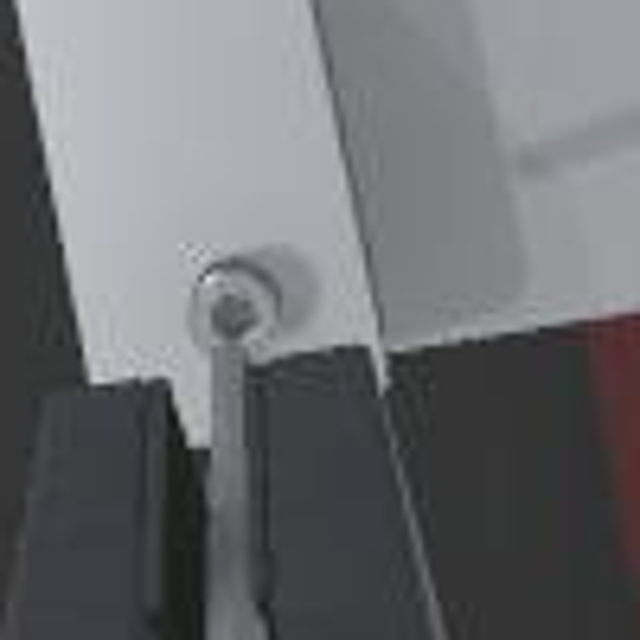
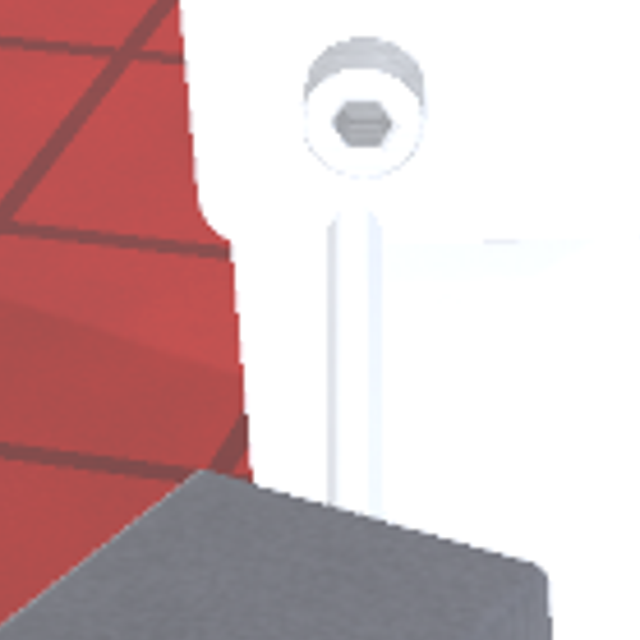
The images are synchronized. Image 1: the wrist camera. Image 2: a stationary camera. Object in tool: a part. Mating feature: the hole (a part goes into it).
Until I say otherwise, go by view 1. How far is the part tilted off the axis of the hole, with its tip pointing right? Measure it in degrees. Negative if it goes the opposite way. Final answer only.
-3

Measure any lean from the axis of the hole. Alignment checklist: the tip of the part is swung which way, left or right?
left
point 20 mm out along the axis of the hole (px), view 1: [218, 389]
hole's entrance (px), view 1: [233, 319]

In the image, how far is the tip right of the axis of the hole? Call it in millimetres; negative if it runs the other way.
0.5

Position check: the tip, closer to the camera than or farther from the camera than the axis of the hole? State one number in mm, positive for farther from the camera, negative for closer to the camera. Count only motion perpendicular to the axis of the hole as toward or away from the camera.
-0.2
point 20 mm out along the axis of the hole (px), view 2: [347, 278]
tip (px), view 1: [231, 358]
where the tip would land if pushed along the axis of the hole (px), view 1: [239, 317]

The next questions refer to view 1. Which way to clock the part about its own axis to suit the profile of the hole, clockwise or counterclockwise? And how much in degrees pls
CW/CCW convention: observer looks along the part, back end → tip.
0°
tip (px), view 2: [354, 223]
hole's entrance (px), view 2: [362, 127]
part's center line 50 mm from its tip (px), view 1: [237, 572]
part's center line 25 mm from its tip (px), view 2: [355, 459]
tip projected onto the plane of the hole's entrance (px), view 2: [362, 134]
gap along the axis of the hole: 12.0 mm
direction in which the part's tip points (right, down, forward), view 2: [0.00, -0.50, 0.87]

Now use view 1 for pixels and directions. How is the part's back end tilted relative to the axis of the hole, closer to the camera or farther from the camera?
closer

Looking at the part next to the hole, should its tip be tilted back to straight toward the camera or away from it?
Its tip should be tilted back toward the camera.
